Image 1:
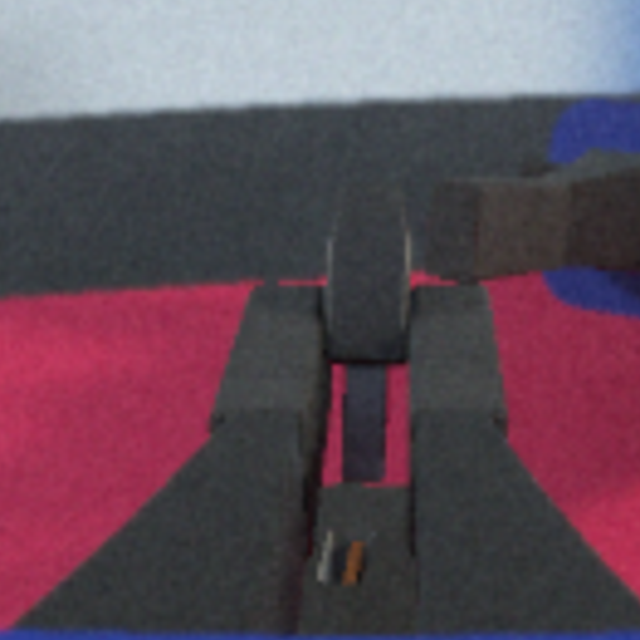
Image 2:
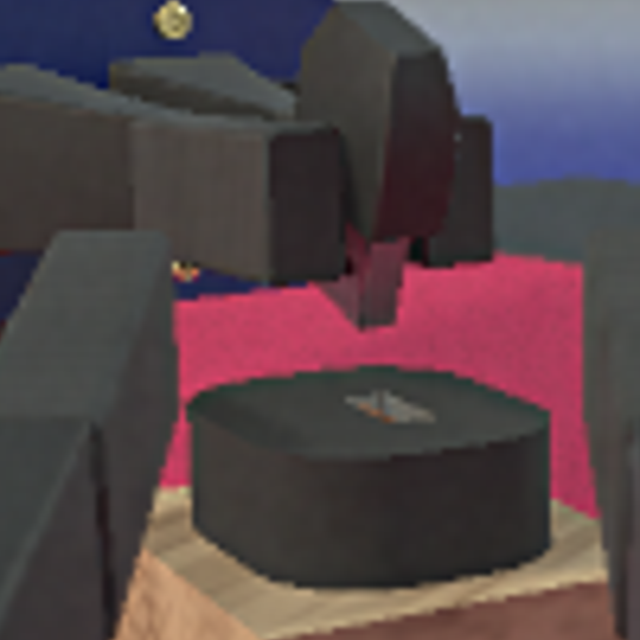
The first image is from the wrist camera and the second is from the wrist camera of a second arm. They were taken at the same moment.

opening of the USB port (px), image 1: (345, 554)
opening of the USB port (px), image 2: (388, 407)
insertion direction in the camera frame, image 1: [0.00, 0.94, 0.34]

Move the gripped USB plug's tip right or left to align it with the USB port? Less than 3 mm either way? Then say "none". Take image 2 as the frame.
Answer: right

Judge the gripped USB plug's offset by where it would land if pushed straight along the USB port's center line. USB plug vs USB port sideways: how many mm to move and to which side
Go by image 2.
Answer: 3.7 mm, right

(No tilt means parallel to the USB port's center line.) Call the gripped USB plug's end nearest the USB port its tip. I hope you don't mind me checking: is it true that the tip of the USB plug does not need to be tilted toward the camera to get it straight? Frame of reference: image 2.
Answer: No

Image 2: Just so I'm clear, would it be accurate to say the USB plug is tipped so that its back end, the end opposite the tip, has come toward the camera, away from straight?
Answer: Yes
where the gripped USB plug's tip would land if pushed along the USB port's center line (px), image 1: (365, 569)
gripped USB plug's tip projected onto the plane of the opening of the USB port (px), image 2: (353, 404)
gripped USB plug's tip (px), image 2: (350, 300)
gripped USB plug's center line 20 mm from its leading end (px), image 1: (370, 290)
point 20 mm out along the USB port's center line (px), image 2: (383, 216)

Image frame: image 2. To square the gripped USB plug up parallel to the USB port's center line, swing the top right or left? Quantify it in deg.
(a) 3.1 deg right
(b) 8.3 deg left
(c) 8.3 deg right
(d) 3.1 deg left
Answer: b

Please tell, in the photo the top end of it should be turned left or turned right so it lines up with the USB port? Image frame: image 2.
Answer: left
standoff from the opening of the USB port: 11.1 mm
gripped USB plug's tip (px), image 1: (363, 478)
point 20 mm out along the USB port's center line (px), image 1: (341, 388)

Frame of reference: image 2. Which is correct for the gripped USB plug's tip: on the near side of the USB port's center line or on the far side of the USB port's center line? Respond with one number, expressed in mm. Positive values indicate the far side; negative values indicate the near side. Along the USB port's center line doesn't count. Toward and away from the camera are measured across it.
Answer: 1.8

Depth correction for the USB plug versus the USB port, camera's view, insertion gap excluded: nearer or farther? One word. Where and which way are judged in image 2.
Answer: nearer
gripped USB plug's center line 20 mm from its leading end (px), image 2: (374, 126)
